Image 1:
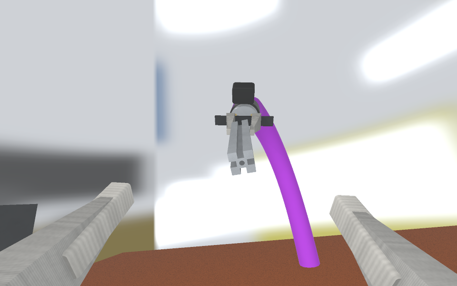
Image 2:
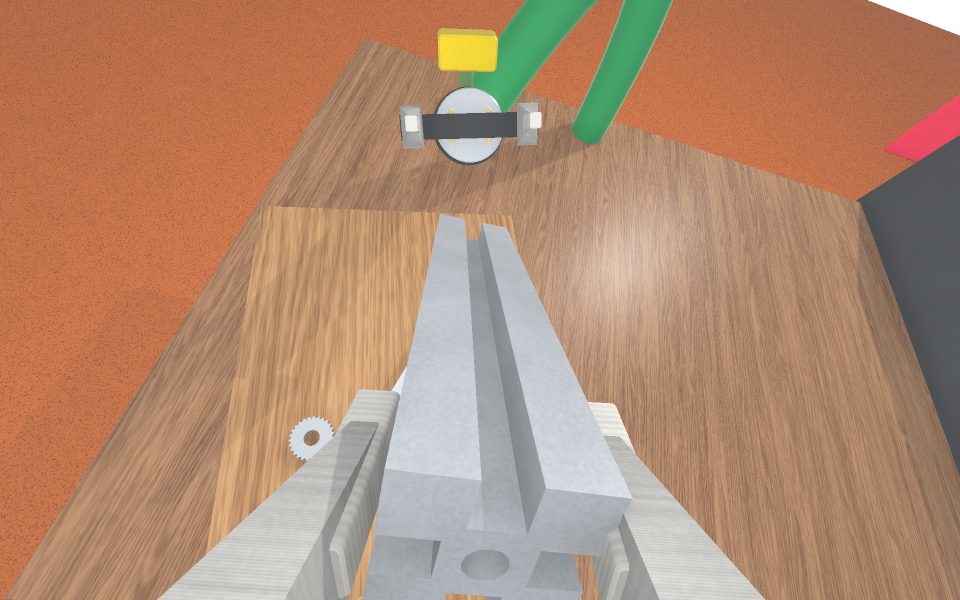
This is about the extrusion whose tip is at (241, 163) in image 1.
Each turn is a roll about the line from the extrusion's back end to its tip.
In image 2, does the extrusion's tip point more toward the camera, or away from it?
away
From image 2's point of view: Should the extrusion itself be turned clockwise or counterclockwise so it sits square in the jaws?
counterclockwise
